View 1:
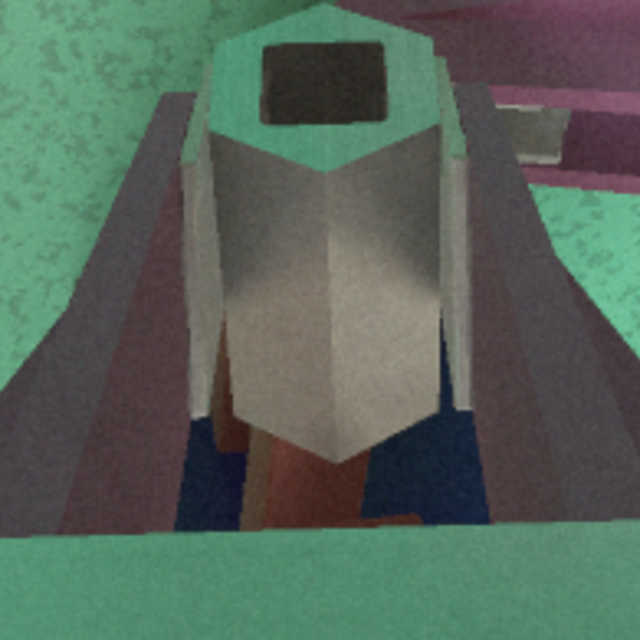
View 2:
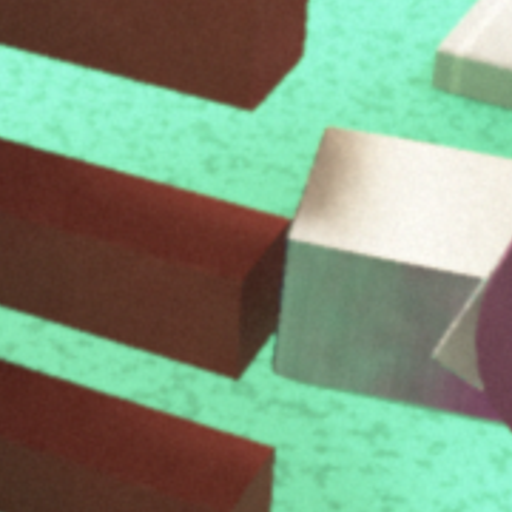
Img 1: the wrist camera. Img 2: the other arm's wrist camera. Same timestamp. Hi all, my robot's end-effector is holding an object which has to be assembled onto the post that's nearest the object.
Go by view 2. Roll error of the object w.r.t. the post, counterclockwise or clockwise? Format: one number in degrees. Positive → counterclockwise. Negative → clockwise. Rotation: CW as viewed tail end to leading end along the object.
-11
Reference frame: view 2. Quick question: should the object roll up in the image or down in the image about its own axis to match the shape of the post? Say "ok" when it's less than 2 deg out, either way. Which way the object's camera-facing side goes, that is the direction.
down
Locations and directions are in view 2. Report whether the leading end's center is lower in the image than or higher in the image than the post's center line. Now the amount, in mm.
3.8 mm higher
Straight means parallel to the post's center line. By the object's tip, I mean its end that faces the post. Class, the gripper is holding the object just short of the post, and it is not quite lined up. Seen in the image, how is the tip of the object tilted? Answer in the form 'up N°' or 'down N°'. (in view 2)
down 5°
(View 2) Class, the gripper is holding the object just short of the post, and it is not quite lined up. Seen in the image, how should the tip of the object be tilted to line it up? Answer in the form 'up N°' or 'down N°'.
up 5°
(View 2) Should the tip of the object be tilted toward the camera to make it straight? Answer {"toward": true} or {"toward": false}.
{"toward": false}
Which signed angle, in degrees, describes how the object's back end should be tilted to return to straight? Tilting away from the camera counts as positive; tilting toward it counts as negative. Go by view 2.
-6°
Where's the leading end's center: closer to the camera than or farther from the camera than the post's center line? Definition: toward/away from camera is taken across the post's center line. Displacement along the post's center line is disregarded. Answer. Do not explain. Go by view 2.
closer
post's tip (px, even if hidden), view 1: (321, 351)
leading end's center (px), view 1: (335, 368)
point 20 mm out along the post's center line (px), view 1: (344, 186)
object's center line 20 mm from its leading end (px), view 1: (328, 201)
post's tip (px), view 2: (264, 299)
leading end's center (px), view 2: (307, 258)
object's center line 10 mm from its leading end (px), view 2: (444, 286)
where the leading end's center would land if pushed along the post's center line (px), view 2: (268, 247)
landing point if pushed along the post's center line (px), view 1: (332, 392)
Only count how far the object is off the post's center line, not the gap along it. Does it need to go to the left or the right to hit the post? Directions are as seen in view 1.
left
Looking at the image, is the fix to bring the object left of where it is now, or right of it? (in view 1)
The fix is to bring it left.
